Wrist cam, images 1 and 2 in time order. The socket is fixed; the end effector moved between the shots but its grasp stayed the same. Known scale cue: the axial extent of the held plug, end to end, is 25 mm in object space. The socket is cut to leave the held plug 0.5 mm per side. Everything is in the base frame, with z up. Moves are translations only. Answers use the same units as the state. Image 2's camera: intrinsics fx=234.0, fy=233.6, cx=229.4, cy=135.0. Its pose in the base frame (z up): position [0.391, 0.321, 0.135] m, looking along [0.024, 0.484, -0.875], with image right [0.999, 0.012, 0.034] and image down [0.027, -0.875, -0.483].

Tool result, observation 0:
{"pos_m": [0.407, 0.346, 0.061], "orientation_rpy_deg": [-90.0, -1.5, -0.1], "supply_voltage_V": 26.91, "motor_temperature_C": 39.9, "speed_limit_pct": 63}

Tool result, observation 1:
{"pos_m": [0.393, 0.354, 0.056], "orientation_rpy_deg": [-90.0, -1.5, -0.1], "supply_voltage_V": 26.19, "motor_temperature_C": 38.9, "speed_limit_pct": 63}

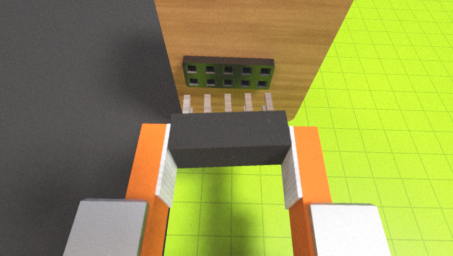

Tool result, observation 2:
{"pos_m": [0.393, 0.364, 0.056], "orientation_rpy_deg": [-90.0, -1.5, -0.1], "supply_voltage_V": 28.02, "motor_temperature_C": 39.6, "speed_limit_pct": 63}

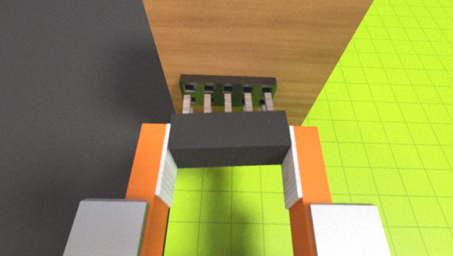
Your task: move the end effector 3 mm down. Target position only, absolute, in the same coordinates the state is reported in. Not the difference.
[0.393, 0.364, 0.053]
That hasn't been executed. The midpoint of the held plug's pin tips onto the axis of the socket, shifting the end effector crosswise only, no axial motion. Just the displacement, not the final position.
[0.000, 0.000, -0.001]
